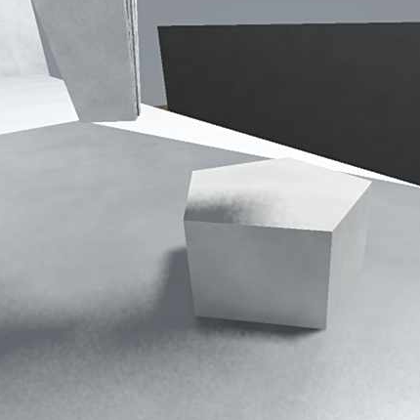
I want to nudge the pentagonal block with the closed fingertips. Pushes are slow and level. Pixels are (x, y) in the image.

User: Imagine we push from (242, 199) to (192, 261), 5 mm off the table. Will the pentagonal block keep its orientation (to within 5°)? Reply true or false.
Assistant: false
